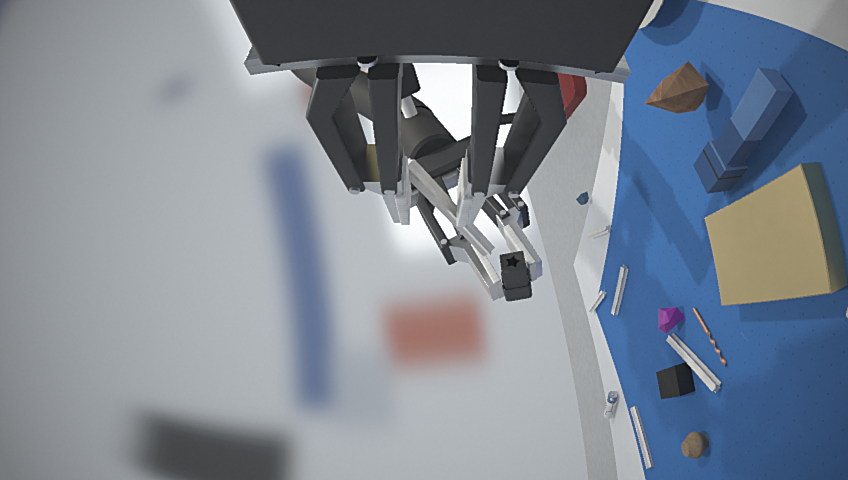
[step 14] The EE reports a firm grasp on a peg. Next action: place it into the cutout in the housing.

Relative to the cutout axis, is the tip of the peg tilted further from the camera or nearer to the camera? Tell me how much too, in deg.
2 deg nearer
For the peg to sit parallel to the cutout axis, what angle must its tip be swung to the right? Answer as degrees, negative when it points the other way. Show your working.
Tip at (488, 250)
50 mm back along its center line: (442, 201)
If it were straight, that would be at (471, 190)
The difference has a component of 32.0 px to the left
At about 1.86 px/mm, that's 32.0 / 1.86 = 17.2 mm
Its back end leans asin(17.2 / 50) = 20° that way, so its tip points to the right
So: -20
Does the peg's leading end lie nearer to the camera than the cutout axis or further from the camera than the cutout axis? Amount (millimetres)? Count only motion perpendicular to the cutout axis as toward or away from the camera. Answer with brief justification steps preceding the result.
Tip at (488, 250), cutout at (512, 261)
Gap along the axis ≈ 3.0 mm
Pushed straight in, it lands at (489, 253)
Its miss has a component of 12.9 px further from the camera
Scale that way ≈ 1.23 px/mm
Offset = 12.9 / 1.23 = 10.5 mm
So: 10.5 mm further
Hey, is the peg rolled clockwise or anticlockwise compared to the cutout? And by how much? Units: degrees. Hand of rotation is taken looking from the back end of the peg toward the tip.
0 deg
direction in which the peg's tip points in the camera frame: [0.61, 0.56, 0.56]
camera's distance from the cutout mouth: 21.6 cm
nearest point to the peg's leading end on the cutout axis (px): (512, 258)
